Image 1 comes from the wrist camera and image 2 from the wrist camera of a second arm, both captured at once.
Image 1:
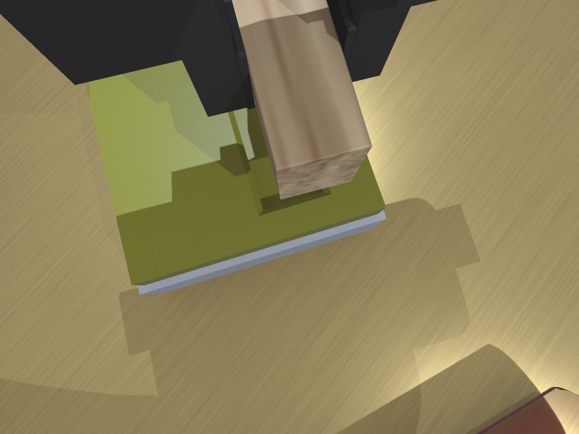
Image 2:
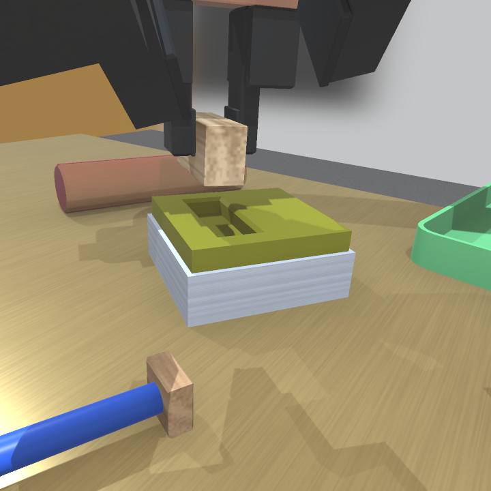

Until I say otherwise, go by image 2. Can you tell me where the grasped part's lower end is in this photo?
(207, 172)

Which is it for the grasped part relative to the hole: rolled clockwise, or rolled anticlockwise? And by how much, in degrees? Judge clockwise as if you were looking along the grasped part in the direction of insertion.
Clockwise, 2°

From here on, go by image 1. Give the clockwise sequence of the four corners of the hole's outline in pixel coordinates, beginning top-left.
(216, 56), (273, 40), (323, 190), (262, 208)

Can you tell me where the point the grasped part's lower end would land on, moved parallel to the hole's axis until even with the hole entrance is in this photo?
(288, 129)

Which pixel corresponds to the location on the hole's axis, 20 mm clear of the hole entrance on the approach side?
(263, 76)

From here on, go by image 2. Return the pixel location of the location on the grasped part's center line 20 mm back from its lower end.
(209, 118)

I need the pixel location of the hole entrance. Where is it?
(219, 214)

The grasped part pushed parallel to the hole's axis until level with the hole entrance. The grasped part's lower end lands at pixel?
(206, 212)

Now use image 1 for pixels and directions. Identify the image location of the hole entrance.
(268, 121)

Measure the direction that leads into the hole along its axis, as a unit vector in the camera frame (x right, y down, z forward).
[0.00, 0.18, 0.98]

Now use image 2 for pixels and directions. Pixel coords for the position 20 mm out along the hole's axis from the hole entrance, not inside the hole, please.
(221, 164)

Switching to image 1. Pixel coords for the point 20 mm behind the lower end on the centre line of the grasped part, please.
(287, 33)

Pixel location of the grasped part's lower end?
(289, 96)

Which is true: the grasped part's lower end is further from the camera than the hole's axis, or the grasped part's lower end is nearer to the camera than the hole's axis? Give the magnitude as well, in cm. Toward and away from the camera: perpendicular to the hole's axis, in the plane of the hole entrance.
Nearer, 0.24 cm

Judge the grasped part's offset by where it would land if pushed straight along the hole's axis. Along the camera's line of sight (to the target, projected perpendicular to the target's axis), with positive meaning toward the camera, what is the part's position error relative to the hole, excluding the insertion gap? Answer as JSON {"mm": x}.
{"mm": 2.4}
